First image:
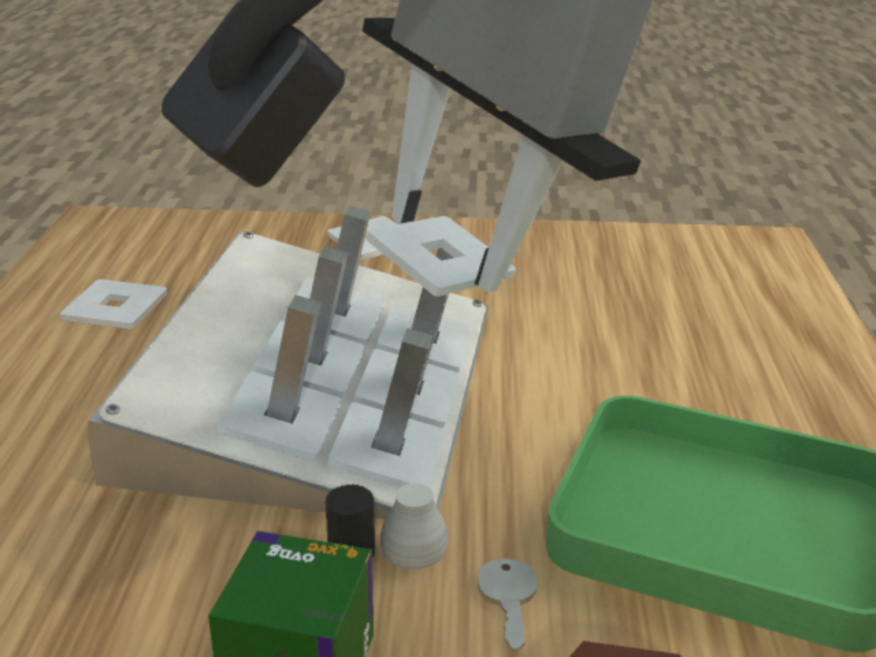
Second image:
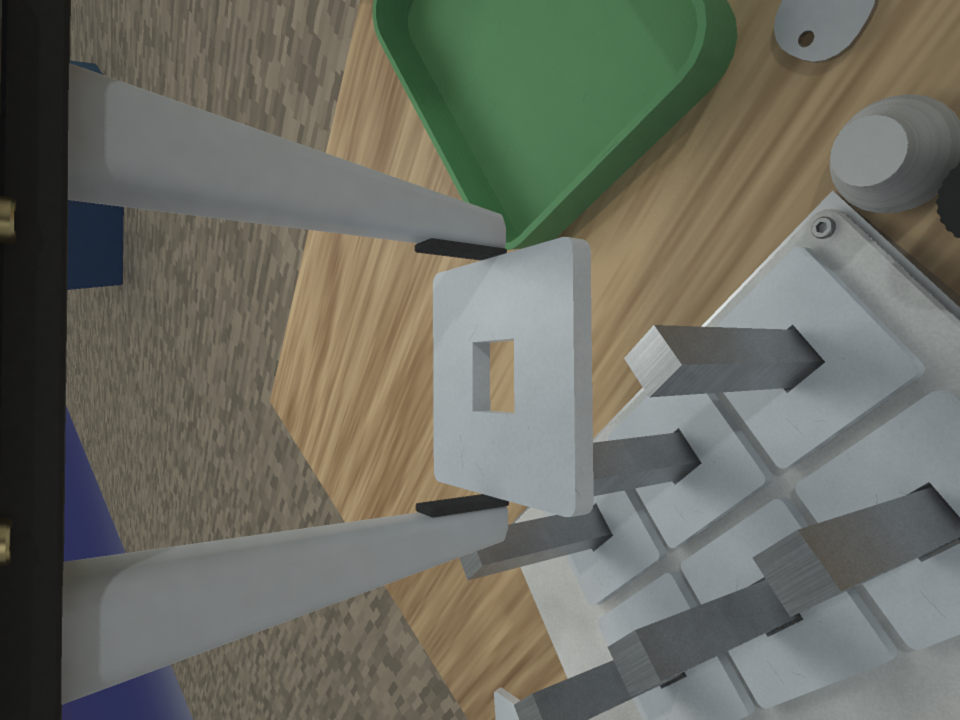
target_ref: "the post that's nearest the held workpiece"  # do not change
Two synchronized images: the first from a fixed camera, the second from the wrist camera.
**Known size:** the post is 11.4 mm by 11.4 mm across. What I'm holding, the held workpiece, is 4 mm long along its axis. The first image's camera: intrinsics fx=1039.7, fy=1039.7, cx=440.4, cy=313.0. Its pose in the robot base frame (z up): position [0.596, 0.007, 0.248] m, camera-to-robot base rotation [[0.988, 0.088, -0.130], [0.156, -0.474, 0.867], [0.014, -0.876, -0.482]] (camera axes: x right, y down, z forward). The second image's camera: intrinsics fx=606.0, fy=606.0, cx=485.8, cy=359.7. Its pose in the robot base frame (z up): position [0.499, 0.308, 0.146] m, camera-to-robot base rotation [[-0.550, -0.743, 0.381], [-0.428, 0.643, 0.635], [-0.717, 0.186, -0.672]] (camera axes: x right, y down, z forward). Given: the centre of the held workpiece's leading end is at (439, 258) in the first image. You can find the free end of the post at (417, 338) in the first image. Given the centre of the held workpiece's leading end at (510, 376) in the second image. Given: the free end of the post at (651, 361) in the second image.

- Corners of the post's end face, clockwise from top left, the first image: (407, 328), (432, 335), (428, 349), (402, 341)
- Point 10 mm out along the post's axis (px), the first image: (423, 318)
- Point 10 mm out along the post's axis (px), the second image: (619, 361)
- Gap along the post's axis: 37 mm
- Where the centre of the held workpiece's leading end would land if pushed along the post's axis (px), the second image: (642, 372)
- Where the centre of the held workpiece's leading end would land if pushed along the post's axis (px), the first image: (418, 334)
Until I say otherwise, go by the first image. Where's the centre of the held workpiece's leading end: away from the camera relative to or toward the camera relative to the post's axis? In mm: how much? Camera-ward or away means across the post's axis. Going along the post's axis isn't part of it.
Away, 4 mm
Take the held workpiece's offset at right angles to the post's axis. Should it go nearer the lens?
Yes
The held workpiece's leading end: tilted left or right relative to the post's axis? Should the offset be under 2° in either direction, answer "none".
none
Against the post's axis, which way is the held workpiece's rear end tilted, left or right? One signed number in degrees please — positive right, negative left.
1
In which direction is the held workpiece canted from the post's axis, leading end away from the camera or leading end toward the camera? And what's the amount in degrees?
Away, 1°
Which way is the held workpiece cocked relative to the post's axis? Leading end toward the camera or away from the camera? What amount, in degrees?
Away, 1°
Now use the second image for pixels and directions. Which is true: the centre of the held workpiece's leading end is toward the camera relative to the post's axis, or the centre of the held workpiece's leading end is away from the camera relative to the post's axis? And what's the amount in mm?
Away, 3 mm
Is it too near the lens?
No
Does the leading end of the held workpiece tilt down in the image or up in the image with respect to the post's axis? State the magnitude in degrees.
Down, 1°
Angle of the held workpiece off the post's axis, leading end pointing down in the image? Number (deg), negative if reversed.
1
